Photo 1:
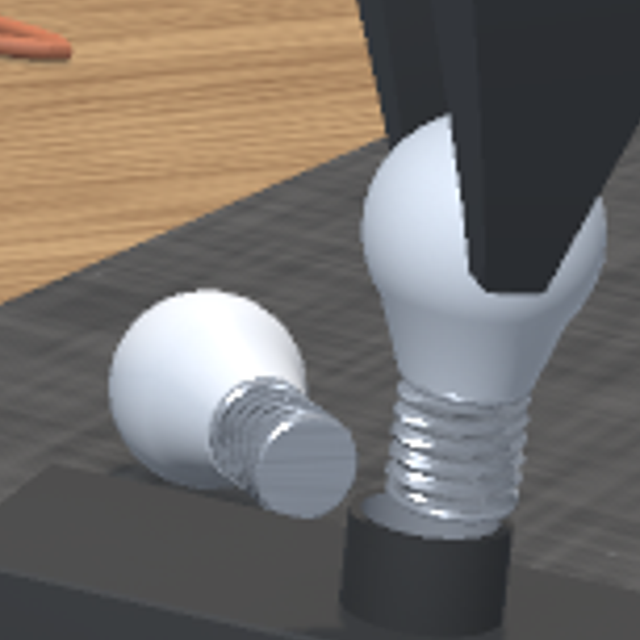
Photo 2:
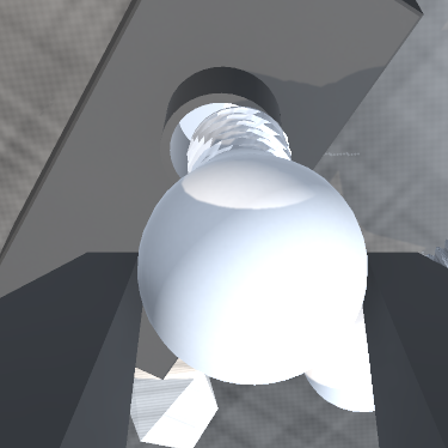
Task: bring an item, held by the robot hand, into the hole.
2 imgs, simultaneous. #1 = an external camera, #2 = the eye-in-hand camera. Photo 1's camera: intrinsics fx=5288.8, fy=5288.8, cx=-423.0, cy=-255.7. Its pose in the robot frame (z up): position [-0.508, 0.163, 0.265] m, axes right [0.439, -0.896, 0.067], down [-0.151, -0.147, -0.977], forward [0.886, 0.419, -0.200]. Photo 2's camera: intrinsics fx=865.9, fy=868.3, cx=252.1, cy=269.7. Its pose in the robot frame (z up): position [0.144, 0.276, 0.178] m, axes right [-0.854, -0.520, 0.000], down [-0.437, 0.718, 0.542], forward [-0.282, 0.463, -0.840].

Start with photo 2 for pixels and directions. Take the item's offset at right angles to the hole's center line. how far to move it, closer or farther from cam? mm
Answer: farther, 1.6 mm

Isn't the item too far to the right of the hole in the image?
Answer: Yes

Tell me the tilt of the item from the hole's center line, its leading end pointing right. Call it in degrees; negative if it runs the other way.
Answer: -3.7

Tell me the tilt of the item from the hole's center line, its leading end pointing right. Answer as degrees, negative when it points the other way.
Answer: -3.7
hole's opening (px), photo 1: [430, 514]
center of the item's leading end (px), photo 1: [450, 498]
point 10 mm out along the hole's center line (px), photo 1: [438, 439]
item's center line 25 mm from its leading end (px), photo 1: [473, 312]
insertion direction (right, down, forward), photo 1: [-0.07, 0.98, 0.20]
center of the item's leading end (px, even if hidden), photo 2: [238, 151]
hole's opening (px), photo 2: [221, 151]
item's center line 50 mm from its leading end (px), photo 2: [260, 335]
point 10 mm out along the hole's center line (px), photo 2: [219, 178]
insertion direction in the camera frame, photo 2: [0.00, -0.54, 0.84]
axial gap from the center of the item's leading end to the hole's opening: 3.2 mm
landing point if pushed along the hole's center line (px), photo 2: [238, 143]
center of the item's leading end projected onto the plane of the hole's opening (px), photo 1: [447, 522]

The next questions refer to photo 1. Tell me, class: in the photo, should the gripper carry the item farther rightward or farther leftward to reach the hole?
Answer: It should carry it farther leftward.

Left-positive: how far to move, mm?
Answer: 2.2 mm

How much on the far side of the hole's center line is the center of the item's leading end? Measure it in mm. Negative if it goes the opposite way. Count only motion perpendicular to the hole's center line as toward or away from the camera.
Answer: -2.4

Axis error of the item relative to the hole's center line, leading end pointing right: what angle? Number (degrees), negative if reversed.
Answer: -1.0
